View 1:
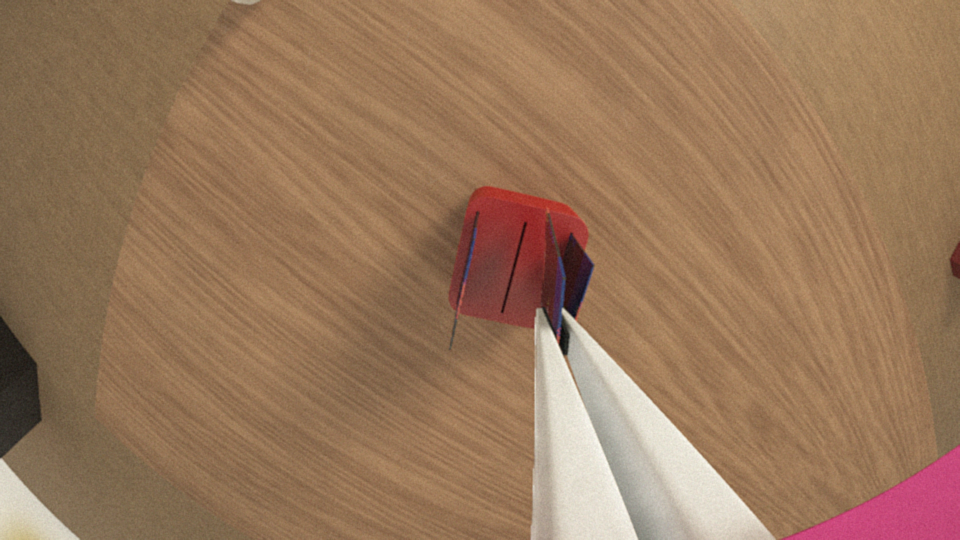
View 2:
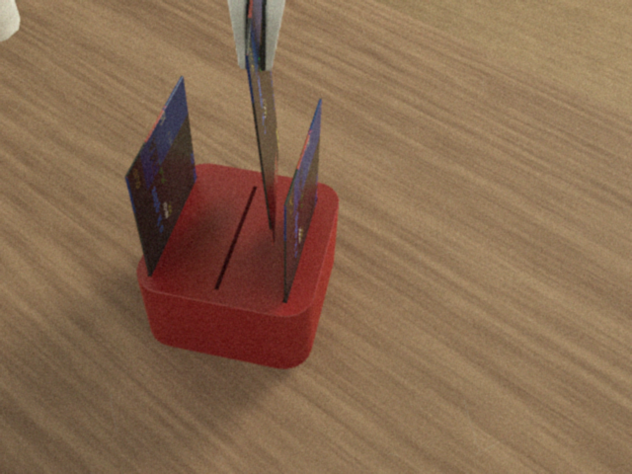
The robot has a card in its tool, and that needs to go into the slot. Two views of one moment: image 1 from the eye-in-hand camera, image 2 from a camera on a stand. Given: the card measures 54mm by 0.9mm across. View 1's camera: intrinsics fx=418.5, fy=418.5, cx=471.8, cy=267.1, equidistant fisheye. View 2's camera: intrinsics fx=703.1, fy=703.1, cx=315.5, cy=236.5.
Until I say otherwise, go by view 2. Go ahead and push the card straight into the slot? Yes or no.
No. Tilt the card's rear end 4 deg right and 2 deg to the far side, pivoting on its leading end. Twist it 12 deg clockwise, as seen from its rear end. Shift the card 16 mm left and 9 mm to the near side. Then guide it straight in.
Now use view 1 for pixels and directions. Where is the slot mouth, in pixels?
(513, 269)
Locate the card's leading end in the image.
(544, 258)
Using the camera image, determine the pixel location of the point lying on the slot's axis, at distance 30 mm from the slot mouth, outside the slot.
(516, 290)
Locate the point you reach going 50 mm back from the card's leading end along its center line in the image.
(550, 303)
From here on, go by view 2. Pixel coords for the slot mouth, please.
(237, 234)
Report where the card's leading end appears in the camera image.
(275, 192)
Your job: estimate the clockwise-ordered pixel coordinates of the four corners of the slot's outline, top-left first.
(252, 186), (257, 187), (218, 288), (214, 287)
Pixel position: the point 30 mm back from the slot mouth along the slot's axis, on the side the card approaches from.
(232, 180)
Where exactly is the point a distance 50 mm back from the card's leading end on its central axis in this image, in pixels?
(263, 92)
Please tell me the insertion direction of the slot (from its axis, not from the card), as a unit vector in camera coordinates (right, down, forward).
[-0.04, 0.65, 0.76]
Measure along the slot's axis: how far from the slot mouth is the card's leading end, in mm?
13 mm
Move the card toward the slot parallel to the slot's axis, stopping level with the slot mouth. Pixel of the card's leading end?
(276, 215)
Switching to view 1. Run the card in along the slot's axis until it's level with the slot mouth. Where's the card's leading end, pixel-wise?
(541, 250)
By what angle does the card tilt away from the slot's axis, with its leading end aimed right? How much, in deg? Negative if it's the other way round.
5
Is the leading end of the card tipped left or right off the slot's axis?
right
